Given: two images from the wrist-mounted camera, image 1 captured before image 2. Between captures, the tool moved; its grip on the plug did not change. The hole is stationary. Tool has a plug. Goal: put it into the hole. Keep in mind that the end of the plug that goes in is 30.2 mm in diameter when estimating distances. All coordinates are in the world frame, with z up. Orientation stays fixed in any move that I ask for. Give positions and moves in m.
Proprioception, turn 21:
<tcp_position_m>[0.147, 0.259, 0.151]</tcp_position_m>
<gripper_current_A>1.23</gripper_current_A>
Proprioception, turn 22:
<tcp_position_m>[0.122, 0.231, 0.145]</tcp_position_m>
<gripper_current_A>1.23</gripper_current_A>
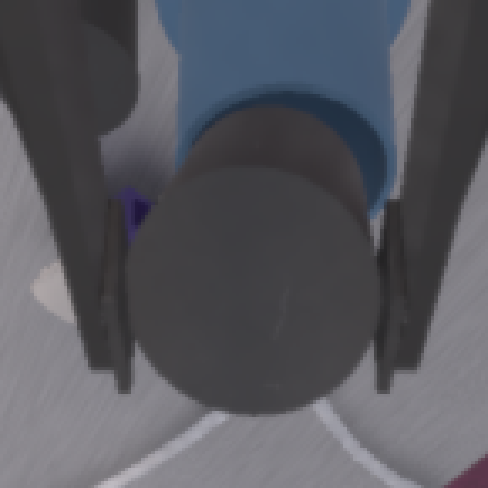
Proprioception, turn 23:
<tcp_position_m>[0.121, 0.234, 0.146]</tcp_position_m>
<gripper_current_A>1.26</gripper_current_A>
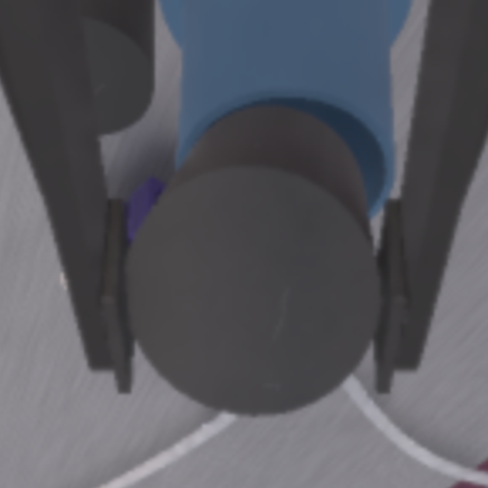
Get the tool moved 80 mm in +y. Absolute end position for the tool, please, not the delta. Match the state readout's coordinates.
[0.121, 0.314, 0.146]
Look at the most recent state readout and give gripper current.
1.26 A
